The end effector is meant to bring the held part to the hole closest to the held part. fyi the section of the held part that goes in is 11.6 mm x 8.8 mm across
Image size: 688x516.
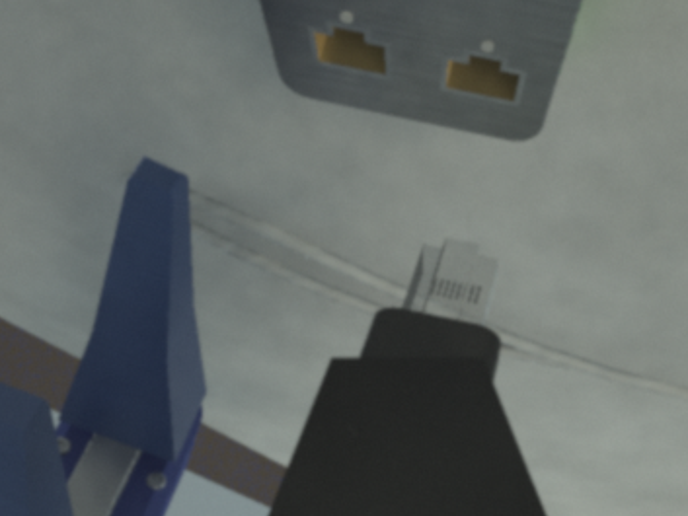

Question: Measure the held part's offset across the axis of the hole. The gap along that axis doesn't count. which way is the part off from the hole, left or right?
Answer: right
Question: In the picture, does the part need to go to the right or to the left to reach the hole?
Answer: It needs to go to the left.
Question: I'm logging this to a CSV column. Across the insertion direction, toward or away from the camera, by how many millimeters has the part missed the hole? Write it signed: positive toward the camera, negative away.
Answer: 3
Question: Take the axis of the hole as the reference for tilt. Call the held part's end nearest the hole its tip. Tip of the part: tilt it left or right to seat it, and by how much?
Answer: Left by 3°
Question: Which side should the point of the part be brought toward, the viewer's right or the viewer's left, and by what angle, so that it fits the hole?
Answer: The viewer's left, 3°
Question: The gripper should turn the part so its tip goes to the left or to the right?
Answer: So the tip goes to the left.
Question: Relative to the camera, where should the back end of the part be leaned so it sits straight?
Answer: Away from the camera
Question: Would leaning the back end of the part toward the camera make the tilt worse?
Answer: Yes
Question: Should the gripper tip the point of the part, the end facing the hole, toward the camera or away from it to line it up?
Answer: Toward the camera
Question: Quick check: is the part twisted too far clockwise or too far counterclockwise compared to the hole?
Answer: counterclockwise
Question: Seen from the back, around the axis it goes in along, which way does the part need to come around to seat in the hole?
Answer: Clockwise
